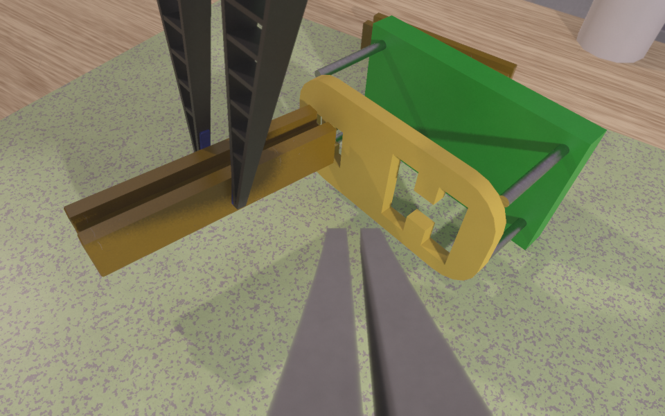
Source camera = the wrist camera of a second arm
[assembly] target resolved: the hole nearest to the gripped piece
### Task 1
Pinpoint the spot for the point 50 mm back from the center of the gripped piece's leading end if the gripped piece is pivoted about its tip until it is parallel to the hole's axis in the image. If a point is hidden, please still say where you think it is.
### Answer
[234, 182]
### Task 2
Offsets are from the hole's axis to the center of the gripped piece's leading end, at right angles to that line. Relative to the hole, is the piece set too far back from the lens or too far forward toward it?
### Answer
Too far forward toward the lens, 5.9 mm.
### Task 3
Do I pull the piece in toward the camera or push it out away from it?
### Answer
Push it out away from the camera, 5.9 mm.
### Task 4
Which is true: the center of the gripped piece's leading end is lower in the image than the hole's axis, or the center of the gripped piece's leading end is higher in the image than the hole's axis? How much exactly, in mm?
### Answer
Higher, 2.9 mm
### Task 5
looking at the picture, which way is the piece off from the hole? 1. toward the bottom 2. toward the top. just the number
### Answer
2
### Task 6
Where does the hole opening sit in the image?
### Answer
[325, 138]
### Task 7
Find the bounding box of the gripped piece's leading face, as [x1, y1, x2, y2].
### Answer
[309, 108, 336, 158]
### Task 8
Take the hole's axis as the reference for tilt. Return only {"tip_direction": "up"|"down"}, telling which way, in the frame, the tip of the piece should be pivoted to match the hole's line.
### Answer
{"tip_direction": "up"}
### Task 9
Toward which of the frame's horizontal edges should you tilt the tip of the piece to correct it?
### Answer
Toward the top edge
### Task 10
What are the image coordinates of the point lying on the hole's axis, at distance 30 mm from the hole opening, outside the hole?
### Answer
[277, 166]
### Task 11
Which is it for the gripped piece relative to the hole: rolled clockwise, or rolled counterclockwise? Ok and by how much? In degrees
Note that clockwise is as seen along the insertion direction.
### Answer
Clockwise, 1.4°
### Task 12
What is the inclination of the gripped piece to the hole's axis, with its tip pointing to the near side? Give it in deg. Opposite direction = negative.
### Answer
+3.3
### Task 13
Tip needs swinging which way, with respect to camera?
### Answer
Away from the camera.
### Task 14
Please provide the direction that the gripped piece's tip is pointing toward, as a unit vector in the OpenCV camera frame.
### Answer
[0.79, -0.43, 0.43]
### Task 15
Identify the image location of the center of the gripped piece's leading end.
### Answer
[322, 133]
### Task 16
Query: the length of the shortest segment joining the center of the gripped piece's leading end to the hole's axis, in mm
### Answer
6.6 mm
